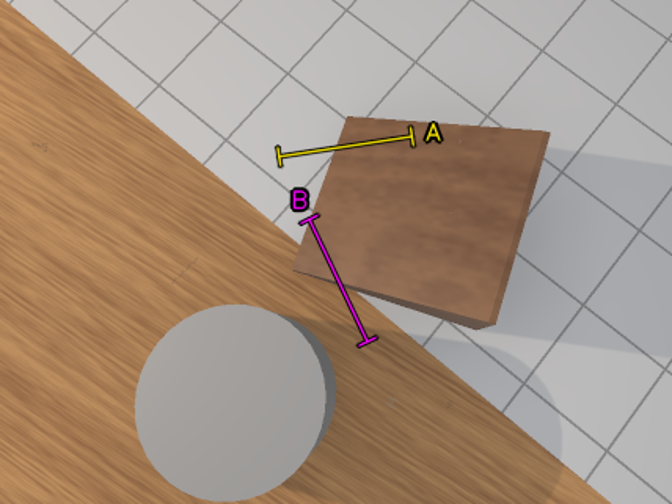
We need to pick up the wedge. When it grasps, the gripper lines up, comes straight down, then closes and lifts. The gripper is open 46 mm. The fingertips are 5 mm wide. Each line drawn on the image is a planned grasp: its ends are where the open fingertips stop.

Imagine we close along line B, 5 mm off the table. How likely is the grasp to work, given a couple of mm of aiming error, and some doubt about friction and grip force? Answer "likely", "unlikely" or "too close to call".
unlikely
